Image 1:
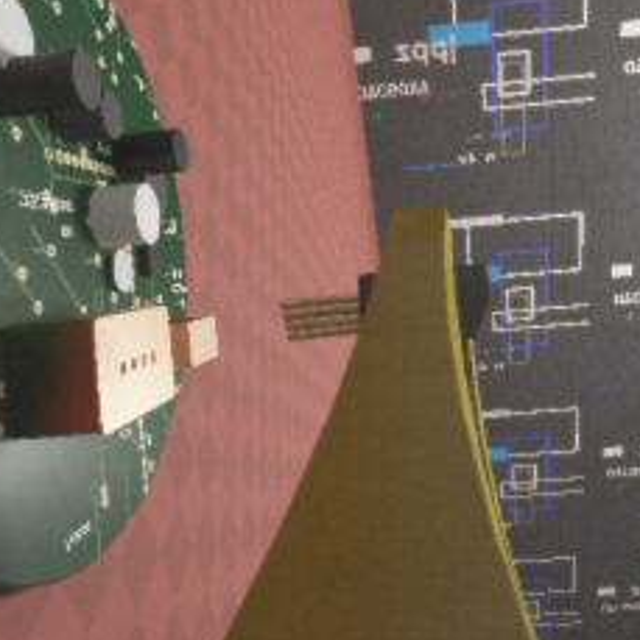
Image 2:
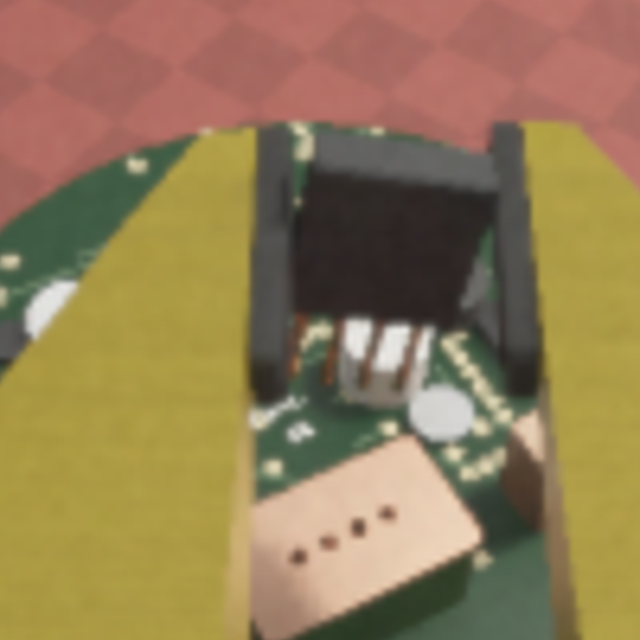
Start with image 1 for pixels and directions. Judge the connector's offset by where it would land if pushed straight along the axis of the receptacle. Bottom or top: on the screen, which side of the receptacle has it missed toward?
top
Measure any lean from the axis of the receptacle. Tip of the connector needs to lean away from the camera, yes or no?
Yes
